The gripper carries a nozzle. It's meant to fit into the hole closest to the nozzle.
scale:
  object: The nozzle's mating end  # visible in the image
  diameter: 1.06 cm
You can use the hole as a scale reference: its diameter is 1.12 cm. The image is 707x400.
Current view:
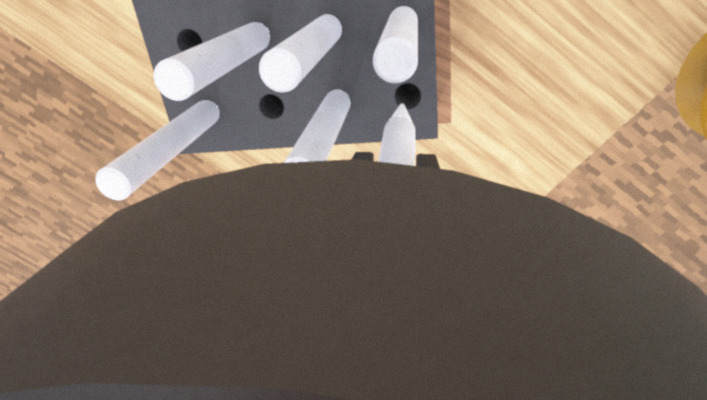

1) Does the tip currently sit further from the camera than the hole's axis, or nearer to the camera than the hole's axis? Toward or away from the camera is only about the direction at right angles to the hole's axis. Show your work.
Tip at (402, 106), hole at (407, 96)
Gap along the axis ≈ 3.3 mm
Pushed straight in, it lands at (402, 103)
Its miss has a component of 7.8 px further from the camera
Scale that way ≈ 2.36 px/mm
Offset = 7.8 / 2.36 = 3.3 mm
=> Further
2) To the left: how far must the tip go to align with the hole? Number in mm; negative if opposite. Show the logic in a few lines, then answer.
Tip at (402, 106), hole at (407, 96)
Gap along the axis ≈ 3.3 mm
Pushed straight in, it lands at (402, 103)
Its miss has a component of 4.7 px to the left
Scale that way ≈ 2.41 px/mm
Offset = 4.7 / 2.41 = 2.0 mm
=> -2.0
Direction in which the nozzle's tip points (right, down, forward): [0.12, -0.47, 0.87]
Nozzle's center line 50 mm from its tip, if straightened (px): (397, 152)
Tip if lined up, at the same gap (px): (407, 98)
